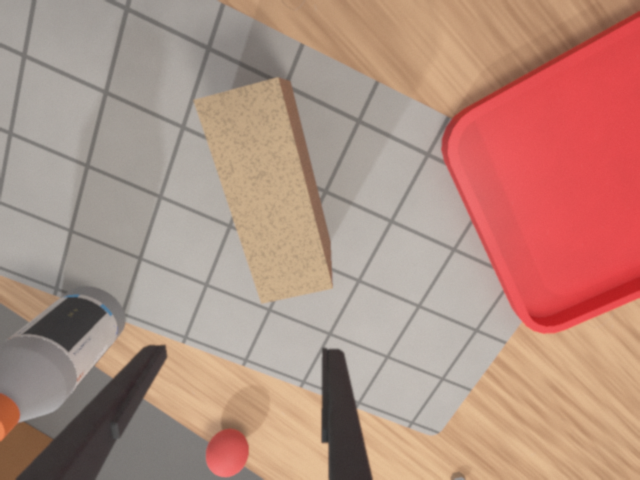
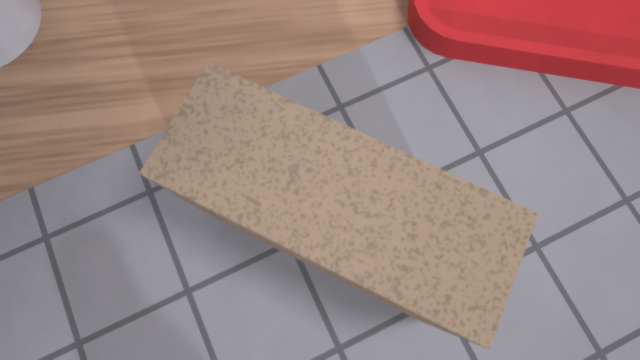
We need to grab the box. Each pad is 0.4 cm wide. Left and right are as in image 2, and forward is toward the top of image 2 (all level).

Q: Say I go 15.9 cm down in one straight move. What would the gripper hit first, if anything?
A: The box
